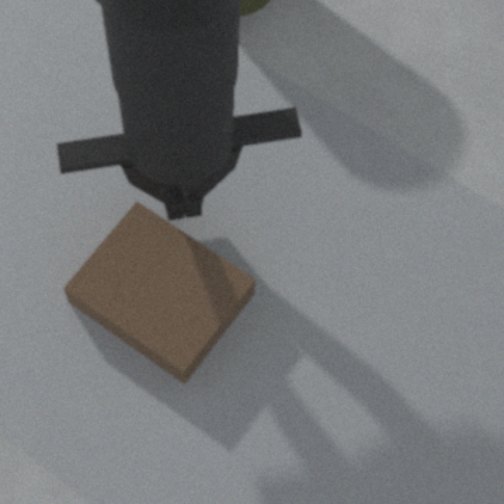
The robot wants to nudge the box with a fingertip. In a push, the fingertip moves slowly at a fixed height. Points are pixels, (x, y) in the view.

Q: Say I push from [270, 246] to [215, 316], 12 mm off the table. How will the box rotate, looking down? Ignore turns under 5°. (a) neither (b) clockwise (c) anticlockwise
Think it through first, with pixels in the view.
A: In the view, it goes mostly down.
The center of mass is at [160, 291].
The push's line passes right of the center of mass.
Pushing down, right of the center of mass, turns it clockwise.
Answer: b
